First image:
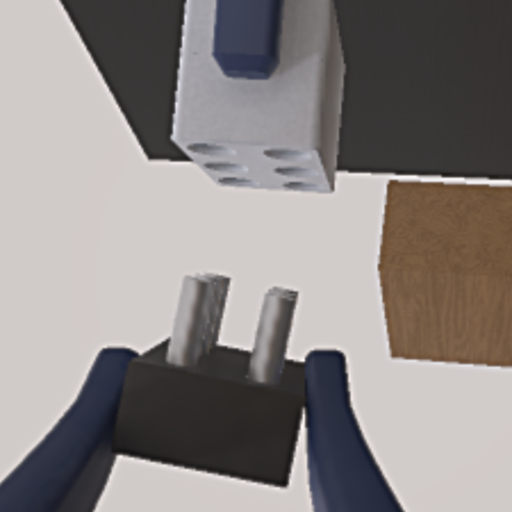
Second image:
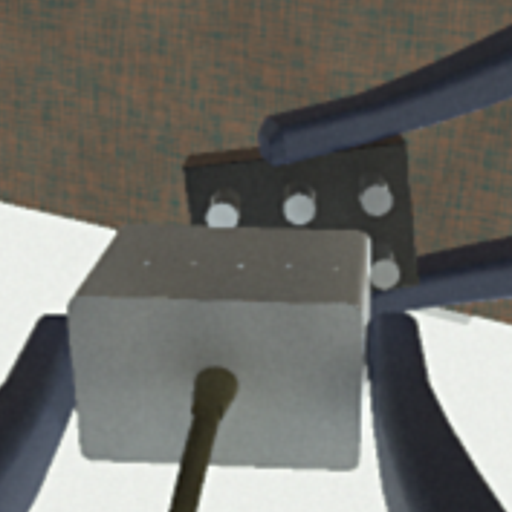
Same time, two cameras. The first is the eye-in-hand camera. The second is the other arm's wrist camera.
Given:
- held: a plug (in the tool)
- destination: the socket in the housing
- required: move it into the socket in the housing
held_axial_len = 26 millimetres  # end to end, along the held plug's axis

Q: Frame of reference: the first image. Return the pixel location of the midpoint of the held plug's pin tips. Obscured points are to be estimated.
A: (246, 284)

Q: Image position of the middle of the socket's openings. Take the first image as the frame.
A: (261, 169)

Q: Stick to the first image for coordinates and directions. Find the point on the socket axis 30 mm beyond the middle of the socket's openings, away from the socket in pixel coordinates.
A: (244, 347)

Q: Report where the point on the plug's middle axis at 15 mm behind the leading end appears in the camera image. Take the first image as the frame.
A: (227, 376)

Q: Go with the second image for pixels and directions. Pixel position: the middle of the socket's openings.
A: (244, 301)

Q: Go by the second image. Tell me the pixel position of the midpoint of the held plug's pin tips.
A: (304, 246)

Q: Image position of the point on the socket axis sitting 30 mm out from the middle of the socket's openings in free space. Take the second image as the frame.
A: (270, 225)

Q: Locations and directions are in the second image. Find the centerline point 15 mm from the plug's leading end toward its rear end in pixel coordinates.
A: (302, 224)

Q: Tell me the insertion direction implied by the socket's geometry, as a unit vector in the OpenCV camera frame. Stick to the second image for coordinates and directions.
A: [-0.06, 0.36, -0.93]

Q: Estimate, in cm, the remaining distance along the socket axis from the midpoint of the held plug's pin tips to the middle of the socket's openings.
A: 2.01 cm

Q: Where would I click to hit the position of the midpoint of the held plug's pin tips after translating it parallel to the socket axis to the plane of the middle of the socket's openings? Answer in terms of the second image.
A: (290, 300)

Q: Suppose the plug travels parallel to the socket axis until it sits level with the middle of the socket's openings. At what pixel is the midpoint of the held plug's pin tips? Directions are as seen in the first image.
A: (257, 161)

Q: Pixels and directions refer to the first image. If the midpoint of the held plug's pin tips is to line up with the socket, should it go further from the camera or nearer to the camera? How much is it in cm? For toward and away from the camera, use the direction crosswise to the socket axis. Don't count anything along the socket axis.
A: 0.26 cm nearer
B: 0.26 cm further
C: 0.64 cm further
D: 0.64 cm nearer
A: C

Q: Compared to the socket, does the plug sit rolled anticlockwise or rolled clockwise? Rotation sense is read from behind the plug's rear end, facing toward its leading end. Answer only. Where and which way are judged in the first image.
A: Clockwise

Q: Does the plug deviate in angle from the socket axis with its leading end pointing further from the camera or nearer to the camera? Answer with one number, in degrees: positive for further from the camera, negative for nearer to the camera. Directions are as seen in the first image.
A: -7

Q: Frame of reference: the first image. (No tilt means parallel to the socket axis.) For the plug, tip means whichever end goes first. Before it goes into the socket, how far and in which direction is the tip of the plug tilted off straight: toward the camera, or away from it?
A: 7° toward the camera

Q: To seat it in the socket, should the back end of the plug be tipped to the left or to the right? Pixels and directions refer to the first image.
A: right

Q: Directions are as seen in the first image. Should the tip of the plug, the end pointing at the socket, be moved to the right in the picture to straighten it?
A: No

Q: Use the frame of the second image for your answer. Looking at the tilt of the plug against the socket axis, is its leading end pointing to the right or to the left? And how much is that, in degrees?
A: 4° right

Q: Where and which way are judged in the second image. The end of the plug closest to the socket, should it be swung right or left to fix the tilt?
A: It should be swung left.
